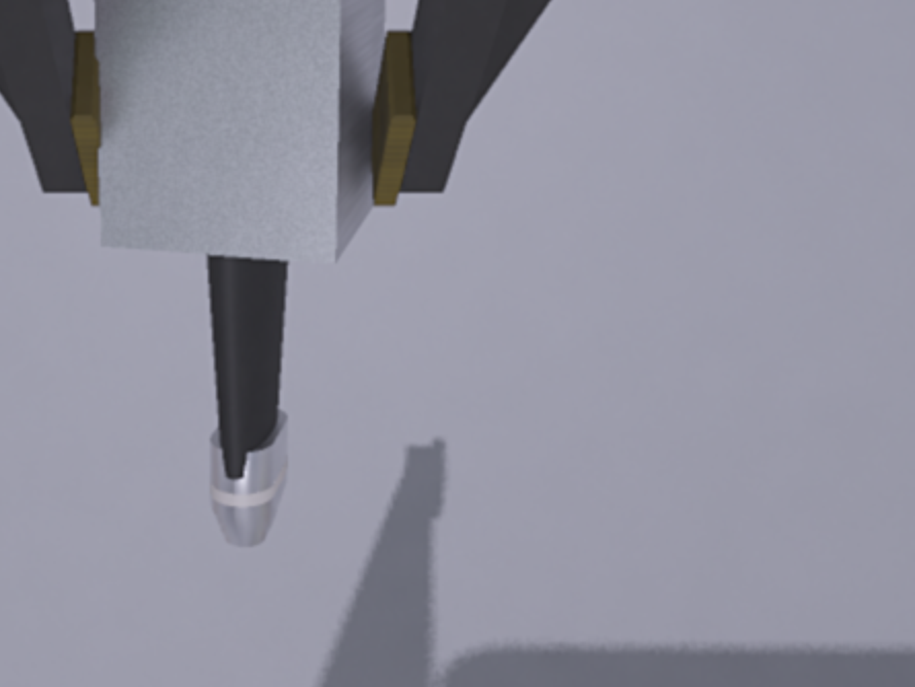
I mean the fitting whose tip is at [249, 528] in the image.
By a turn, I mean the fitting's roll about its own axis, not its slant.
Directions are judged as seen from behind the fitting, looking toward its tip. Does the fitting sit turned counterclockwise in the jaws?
no

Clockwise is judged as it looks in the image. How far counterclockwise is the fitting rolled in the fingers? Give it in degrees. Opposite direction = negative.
-14

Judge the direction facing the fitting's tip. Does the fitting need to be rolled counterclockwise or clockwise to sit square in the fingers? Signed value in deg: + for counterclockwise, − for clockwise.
-14

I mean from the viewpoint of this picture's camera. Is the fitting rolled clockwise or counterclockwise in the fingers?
clockwise
